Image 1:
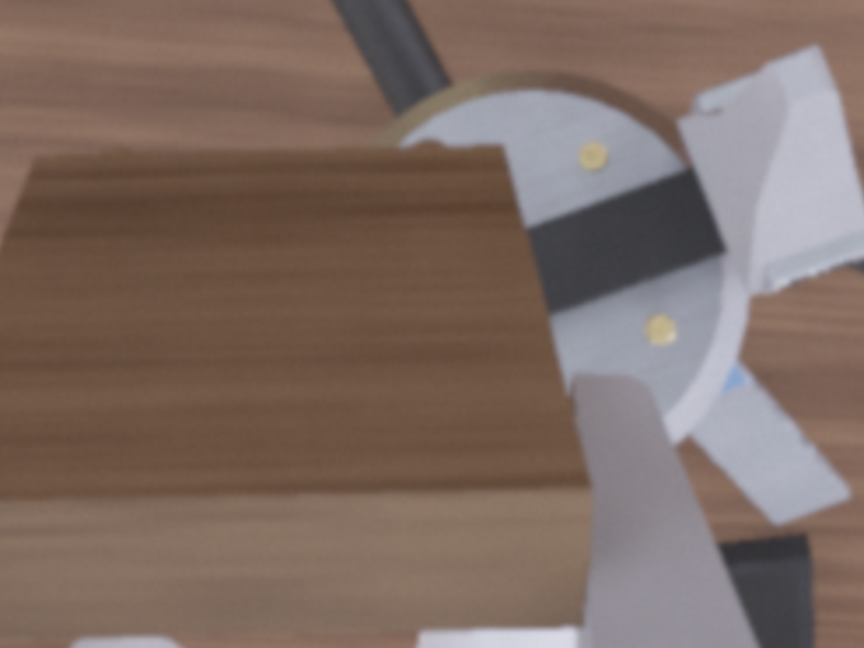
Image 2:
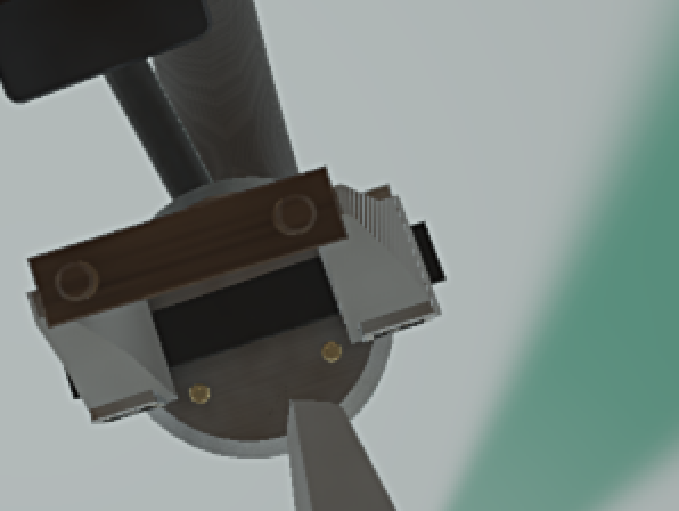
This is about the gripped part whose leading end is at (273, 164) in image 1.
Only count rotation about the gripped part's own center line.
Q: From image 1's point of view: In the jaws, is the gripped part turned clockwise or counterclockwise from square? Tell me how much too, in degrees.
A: Counterclockwise, 2°
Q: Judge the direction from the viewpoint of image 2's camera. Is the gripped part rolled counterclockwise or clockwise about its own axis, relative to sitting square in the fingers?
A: Clockwise
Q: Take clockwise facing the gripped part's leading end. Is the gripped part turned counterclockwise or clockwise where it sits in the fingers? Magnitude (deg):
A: Clockwise, 2°
